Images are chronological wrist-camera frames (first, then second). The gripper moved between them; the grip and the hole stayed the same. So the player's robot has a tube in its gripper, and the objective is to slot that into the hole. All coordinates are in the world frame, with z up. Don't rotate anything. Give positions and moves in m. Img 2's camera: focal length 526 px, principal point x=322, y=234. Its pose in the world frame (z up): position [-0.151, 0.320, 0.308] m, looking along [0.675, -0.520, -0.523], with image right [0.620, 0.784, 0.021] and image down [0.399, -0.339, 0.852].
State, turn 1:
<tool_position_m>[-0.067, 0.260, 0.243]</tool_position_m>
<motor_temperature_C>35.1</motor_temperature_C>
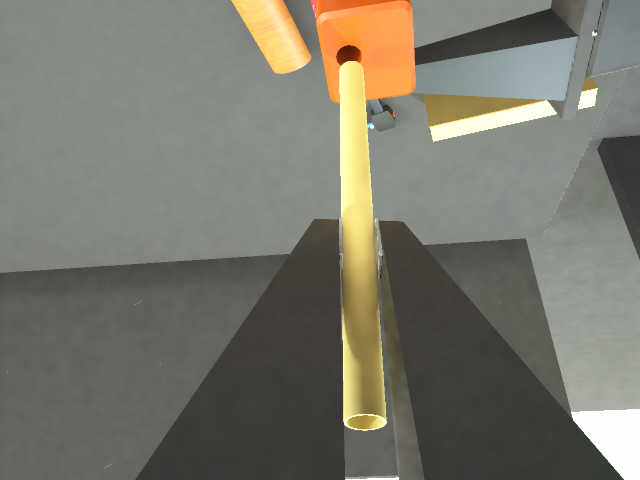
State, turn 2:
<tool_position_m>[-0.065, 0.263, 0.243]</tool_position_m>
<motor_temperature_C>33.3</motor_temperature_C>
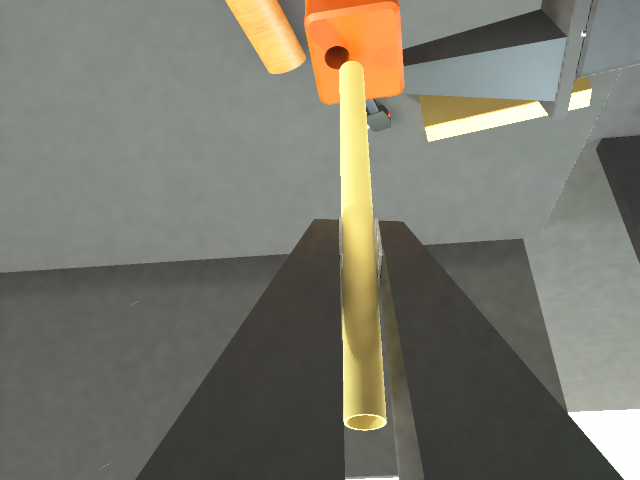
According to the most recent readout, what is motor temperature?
33.3 C
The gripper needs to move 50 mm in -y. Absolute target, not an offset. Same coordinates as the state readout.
[-0.065, 0.213, 0.243]
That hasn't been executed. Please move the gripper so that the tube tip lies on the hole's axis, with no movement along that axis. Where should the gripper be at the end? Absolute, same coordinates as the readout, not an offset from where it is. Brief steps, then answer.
Now at [-0.065, 0.263, 0.243]
Move by [-0.004, -0.003, 0.000]
x: -0.065 - 0.004 = -0.069
y: 0.263 - 0.003 = 0.260
z: 0.243 + 0.000 = 0.243
So: [-0.069, 0.260, 0.243]
